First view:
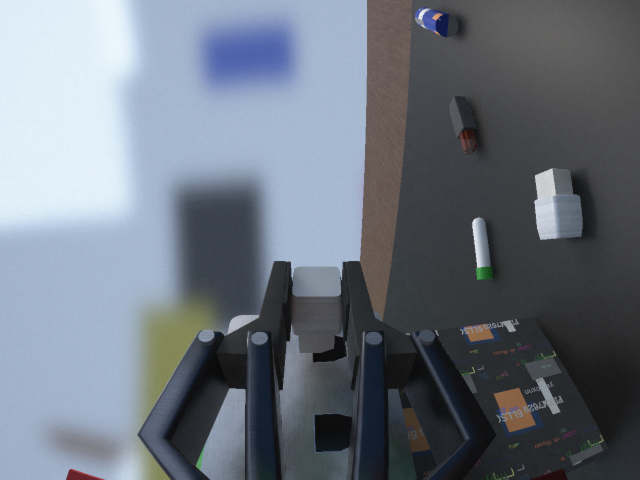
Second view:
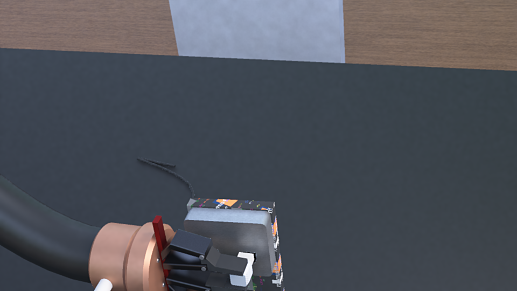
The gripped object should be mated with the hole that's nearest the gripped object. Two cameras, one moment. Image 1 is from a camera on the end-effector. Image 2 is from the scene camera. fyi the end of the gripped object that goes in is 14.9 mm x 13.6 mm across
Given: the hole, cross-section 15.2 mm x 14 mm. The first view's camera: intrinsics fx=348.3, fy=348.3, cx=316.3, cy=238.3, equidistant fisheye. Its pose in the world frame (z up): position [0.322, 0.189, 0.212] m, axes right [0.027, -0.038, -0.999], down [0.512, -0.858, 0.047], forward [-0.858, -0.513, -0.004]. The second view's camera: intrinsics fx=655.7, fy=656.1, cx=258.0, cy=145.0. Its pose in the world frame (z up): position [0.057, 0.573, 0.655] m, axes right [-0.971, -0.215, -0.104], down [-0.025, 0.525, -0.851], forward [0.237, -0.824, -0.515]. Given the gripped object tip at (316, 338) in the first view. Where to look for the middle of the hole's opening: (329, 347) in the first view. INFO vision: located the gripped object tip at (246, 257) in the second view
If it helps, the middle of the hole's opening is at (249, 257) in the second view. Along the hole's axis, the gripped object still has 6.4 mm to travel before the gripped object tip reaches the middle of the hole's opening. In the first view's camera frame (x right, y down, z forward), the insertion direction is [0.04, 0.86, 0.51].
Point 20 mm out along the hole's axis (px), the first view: (328, 313)
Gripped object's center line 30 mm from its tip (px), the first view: (316, 284)
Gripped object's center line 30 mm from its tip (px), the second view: (238, 278)
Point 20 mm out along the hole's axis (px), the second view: (244, 270)
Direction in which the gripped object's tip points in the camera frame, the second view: [0.26, -0.55, 0.79]
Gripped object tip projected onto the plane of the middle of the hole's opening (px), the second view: (248, 253)
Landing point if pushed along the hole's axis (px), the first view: (317, 349)
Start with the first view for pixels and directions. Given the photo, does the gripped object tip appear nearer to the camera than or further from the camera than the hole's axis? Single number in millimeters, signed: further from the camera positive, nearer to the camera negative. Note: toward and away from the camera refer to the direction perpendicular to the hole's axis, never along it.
-0.4
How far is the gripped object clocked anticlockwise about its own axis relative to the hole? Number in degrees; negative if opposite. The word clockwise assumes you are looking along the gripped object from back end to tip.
-2
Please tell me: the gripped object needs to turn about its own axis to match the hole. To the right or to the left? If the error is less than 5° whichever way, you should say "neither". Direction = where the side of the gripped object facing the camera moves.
neither
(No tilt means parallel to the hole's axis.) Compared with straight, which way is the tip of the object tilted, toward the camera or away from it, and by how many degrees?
Away from the camera, 3°
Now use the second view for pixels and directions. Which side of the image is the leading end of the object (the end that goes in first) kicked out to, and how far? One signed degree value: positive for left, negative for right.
-2°
